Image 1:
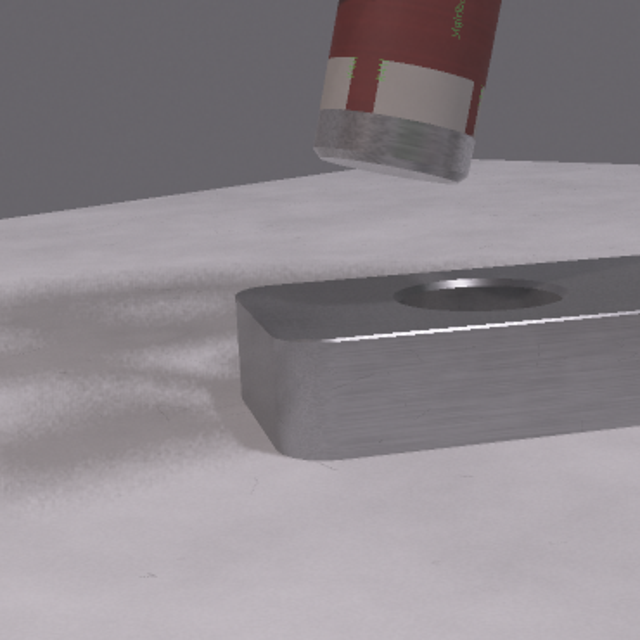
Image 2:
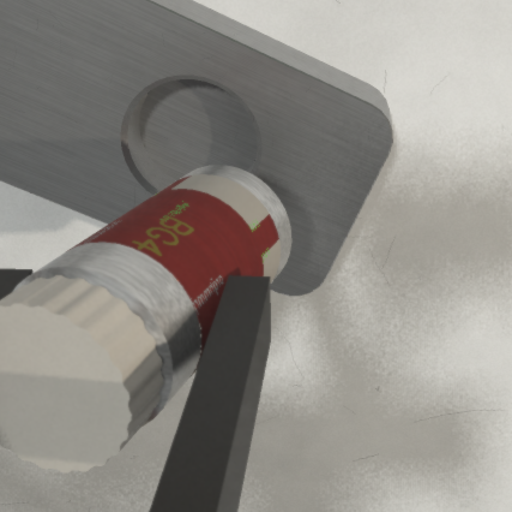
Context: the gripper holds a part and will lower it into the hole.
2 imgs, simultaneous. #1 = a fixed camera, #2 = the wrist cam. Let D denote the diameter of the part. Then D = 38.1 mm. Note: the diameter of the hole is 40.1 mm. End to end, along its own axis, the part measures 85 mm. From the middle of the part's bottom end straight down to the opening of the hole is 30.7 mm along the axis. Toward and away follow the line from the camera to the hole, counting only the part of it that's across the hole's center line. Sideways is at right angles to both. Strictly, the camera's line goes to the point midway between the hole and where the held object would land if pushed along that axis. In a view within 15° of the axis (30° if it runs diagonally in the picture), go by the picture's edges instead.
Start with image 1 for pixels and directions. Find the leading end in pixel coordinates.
[389, 171]

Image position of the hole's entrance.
[480, 293]

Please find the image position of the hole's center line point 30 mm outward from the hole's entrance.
[478, 171]

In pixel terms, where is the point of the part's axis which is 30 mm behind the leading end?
[411, 46]

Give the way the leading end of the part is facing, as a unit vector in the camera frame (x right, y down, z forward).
[-0.18, 0.98, 0.11]

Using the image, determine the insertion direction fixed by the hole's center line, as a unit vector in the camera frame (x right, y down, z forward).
[0.04, 0.96, 0.26]

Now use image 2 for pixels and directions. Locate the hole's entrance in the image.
[191, 144]

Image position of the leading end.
[230, 227]

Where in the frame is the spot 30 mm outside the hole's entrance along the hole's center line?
[170, 176]

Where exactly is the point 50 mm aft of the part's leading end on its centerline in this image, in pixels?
[139, 306]

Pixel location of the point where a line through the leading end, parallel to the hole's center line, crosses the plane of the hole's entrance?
[244, 189]

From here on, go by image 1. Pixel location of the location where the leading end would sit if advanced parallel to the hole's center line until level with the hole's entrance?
[393, 296]

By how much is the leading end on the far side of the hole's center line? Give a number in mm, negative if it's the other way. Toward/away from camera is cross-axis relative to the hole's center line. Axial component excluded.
0.5

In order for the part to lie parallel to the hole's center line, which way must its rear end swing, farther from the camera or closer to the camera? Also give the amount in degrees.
closer, 9°

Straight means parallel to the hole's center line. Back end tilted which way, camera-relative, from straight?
Away from the camera.

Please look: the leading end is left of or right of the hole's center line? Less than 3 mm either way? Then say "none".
left

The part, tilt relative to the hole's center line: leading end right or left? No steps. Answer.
left

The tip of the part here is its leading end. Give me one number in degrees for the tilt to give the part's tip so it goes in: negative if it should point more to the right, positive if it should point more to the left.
-12°

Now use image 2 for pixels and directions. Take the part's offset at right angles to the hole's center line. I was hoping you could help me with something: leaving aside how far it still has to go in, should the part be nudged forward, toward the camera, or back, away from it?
forward

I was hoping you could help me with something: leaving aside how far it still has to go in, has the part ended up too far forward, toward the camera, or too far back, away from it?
back
